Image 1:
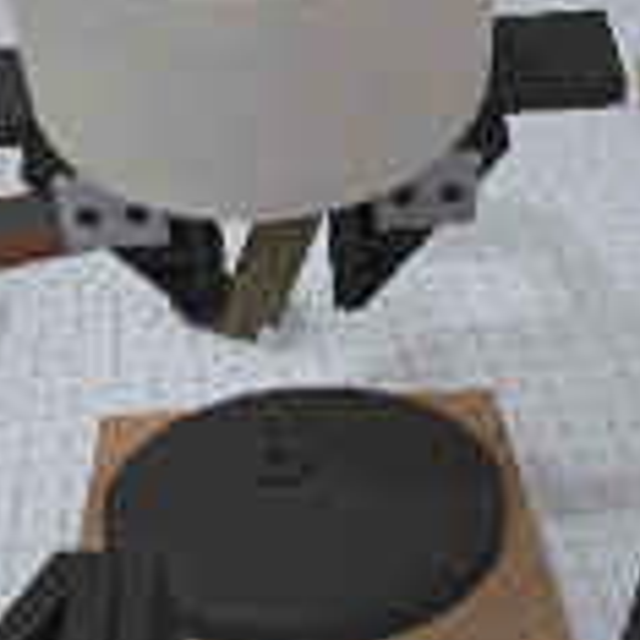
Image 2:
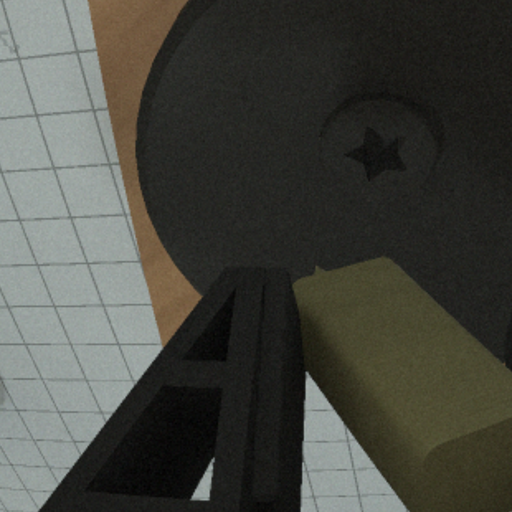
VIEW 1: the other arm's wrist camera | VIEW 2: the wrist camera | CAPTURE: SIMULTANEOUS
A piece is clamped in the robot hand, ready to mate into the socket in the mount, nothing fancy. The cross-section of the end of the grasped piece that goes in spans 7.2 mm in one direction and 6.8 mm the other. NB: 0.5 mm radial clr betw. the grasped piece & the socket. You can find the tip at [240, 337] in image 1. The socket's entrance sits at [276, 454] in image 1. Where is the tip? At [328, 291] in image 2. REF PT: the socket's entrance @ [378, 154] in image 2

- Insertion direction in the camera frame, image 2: [0.02, -0.50, 0.87]
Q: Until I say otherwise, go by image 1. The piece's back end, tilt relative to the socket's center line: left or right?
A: Right
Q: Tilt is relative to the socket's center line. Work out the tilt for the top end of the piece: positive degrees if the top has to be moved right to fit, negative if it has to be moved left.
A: -25.7°
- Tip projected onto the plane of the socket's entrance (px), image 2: [340, 154]
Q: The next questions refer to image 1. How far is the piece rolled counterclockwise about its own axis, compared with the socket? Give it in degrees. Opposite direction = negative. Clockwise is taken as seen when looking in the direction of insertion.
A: 0.0
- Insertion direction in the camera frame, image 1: [0.05, 0.89, 0.45]
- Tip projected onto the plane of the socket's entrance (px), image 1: [251, 456]
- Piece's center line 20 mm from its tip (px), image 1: [277, 243]
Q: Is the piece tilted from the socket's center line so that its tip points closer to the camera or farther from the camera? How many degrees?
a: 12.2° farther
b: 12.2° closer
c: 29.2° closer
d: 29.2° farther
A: b
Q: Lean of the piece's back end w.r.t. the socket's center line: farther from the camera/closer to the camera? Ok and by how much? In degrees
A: Farther, 12.2°
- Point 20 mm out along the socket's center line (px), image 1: [269, 369]
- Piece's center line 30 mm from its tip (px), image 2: [466, 448]
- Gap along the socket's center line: 27.4 mm
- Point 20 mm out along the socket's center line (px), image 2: [376, 248]
